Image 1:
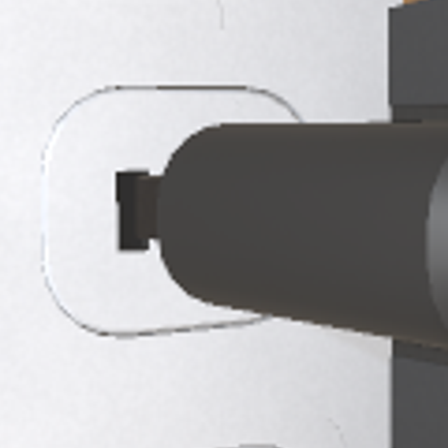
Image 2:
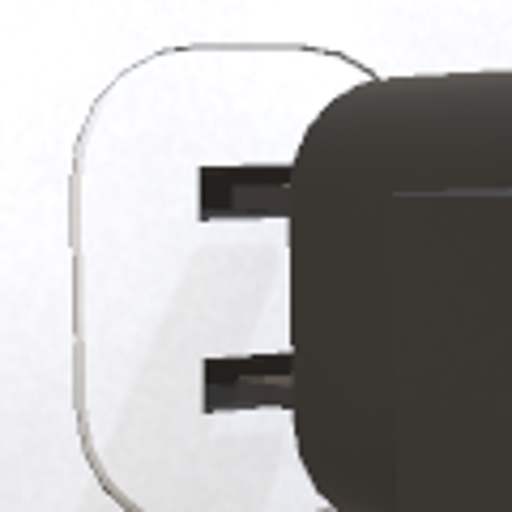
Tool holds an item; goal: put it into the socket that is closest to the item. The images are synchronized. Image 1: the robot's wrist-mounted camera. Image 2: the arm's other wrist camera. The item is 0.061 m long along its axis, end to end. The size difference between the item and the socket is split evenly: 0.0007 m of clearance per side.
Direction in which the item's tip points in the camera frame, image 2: [-0.64, 0.00, 0.77]
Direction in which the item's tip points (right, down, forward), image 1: [-0.65, 0.00, 0.76]
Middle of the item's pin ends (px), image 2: [274, 291]
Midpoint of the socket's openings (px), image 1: [188, 208]
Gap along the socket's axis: 1 mm
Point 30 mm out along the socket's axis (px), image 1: [344, 220]
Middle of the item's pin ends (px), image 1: [197, 204]
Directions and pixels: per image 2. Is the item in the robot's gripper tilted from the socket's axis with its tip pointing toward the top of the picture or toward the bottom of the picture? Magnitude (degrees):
0°
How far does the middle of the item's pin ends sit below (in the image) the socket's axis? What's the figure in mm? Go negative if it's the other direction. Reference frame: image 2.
0
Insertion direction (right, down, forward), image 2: [-0.64, 0.01, 0.77]
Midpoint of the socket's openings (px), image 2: [258, 286]
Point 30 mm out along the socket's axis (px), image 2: [506, 302]
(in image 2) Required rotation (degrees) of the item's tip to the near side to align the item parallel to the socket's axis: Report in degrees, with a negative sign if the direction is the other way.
0
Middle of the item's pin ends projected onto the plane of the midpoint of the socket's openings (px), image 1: [191, 203]
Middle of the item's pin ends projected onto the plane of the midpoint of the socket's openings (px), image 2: [265, 290]
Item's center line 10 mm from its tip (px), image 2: [349, 296]
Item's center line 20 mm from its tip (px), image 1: [297, 212]
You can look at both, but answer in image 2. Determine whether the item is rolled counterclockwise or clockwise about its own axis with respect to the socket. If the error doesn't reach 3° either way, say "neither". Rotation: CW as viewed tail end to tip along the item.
neither
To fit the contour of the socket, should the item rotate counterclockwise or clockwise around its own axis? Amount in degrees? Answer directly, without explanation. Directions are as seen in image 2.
0°
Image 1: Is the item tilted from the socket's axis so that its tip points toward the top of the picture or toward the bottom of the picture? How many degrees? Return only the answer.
0°
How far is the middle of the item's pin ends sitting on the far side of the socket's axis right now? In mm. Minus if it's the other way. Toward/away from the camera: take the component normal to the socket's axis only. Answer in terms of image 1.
0
